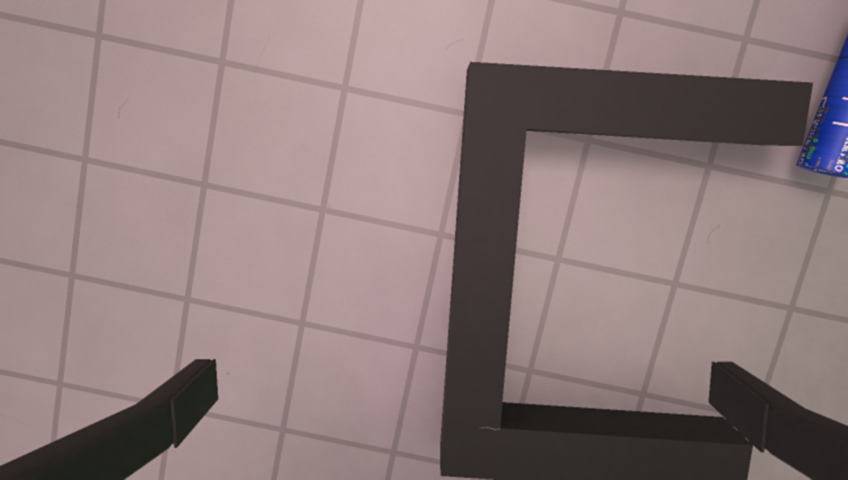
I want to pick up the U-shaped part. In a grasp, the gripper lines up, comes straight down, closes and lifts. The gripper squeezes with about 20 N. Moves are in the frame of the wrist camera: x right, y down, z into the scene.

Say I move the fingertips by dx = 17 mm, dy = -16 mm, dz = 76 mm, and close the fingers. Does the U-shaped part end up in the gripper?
Yes

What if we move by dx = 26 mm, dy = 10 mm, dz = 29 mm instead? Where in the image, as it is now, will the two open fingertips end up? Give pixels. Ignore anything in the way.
[355, 391] and [754, 393]
